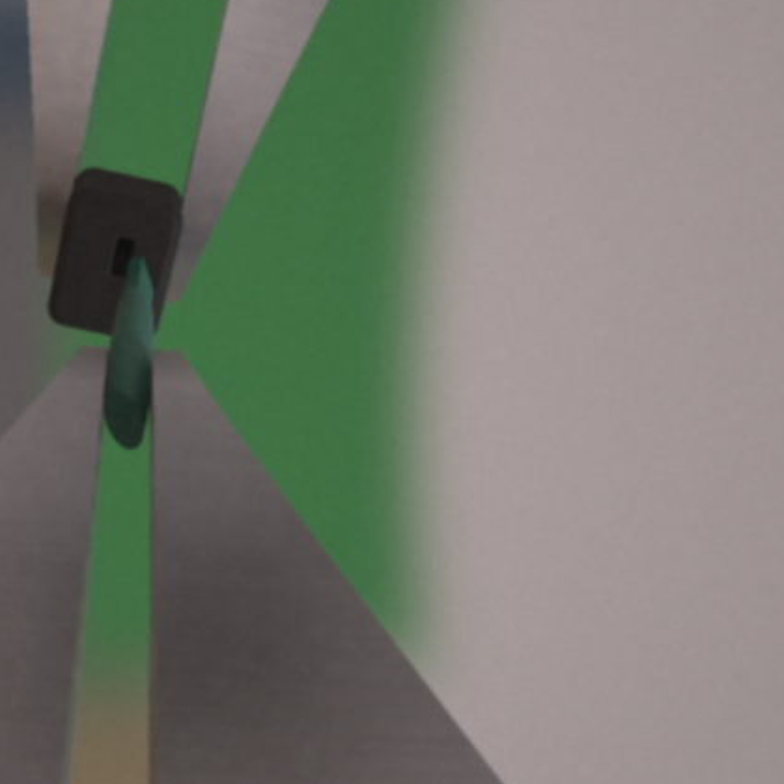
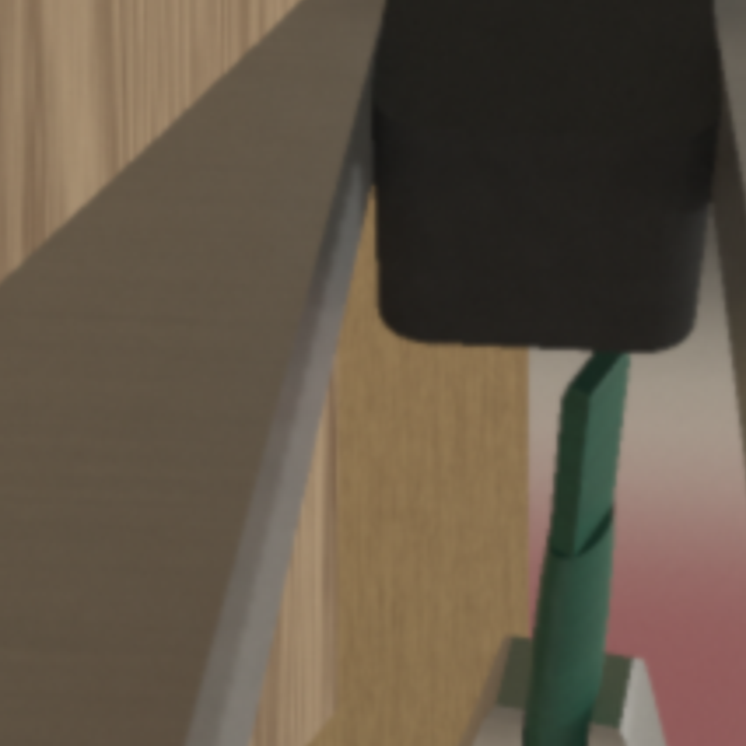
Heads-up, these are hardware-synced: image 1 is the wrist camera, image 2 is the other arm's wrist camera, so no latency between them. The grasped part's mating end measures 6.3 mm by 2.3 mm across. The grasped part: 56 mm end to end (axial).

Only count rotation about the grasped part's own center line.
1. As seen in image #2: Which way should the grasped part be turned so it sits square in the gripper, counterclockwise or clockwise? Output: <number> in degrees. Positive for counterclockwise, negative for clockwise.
20
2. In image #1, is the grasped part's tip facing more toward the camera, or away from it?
Away
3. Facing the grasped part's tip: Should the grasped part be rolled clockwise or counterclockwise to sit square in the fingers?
Counterclockwise
